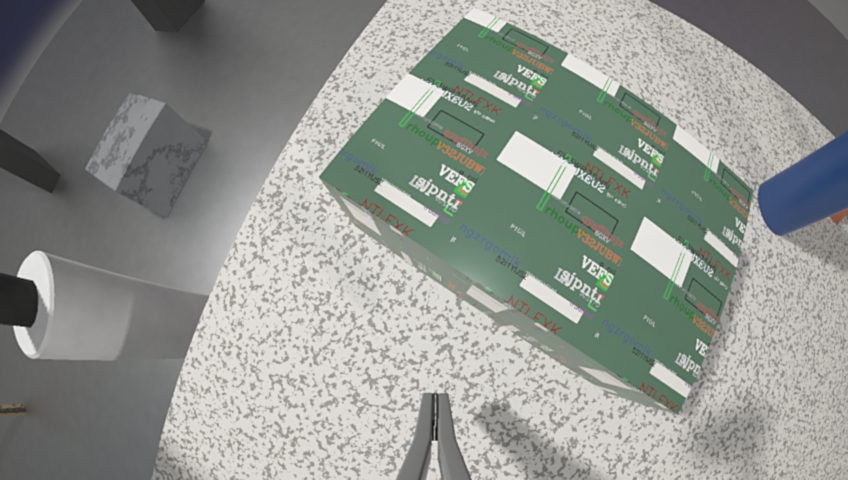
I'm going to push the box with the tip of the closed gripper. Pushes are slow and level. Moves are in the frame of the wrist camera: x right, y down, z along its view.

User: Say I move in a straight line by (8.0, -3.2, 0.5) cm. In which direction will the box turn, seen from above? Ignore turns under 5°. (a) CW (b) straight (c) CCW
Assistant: c

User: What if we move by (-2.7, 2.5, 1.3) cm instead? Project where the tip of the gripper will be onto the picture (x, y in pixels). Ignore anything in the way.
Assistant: (376, 437)

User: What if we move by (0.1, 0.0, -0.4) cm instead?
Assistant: (438, 408)
